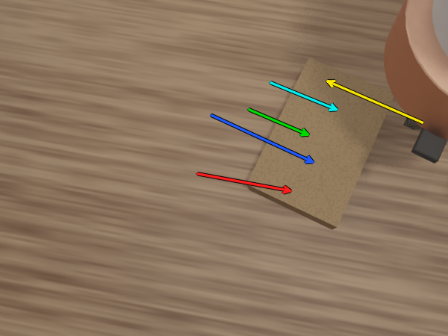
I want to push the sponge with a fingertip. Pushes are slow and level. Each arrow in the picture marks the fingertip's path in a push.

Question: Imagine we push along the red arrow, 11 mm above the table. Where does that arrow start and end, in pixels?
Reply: From (197, 173) to (290, 190)

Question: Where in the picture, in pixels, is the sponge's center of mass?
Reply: (320, 143)

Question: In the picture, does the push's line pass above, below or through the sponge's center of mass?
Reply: Below it

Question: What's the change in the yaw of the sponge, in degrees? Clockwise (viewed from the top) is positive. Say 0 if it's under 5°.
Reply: -22
